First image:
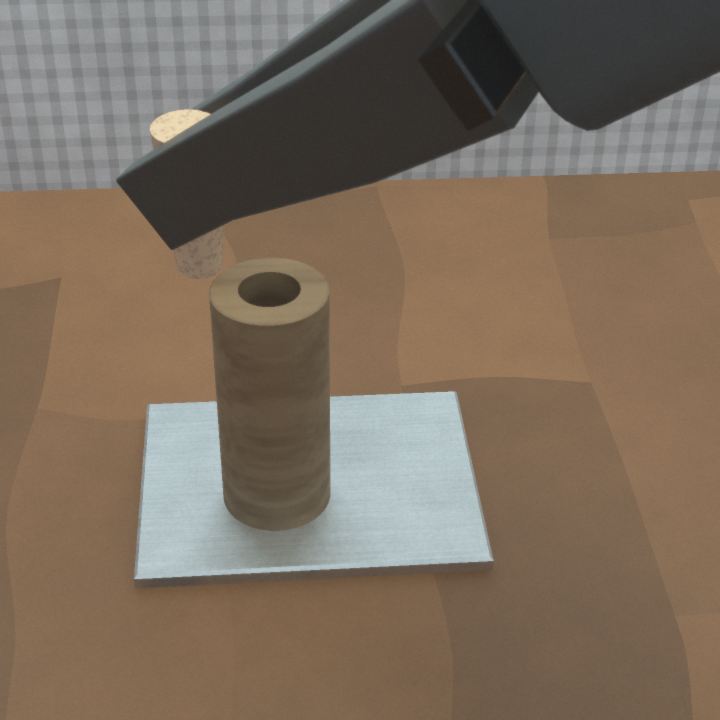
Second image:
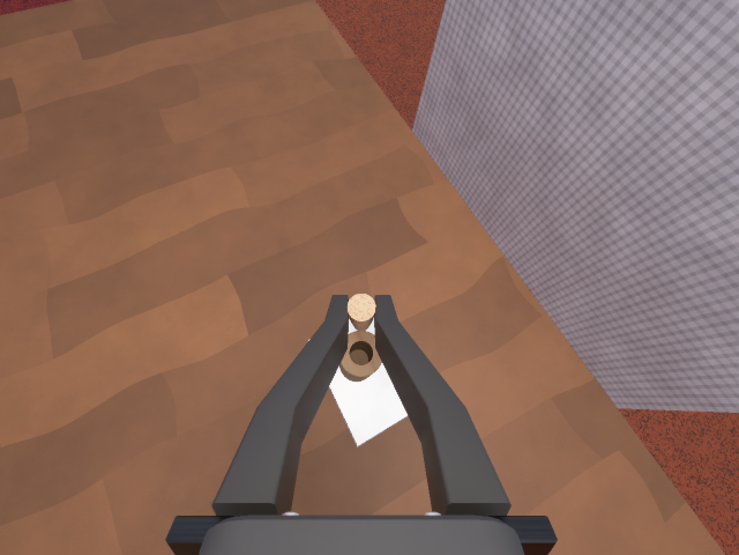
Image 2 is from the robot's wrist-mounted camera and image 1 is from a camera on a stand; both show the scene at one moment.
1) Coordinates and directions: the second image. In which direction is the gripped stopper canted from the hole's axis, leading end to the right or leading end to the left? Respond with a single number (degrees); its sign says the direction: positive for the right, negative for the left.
3.3
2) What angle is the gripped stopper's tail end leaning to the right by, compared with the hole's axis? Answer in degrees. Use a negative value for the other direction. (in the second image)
-3.3
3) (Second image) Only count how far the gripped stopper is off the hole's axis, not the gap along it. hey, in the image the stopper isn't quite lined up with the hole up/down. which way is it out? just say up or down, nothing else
up
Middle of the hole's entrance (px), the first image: (269, 289)
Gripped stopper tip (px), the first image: (200, 265)
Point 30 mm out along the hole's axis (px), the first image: (264, 172)
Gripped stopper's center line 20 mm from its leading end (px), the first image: (191, 192)
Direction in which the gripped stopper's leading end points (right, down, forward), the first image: [0.01, 0.77, 0.64]
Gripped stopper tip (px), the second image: (361, 322)
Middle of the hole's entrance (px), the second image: (361, 352)
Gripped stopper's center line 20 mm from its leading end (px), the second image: (361, 315)
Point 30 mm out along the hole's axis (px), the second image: (364, 345)
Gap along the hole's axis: 0.15 cm
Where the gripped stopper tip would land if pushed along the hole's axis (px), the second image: (361, 323)
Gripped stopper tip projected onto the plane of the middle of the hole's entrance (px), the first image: (200, 271)
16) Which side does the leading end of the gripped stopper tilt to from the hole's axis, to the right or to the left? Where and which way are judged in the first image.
Right
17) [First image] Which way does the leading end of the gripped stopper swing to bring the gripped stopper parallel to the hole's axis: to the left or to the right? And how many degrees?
1.6 degrees left
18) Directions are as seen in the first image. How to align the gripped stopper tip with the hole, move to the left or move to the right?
Right
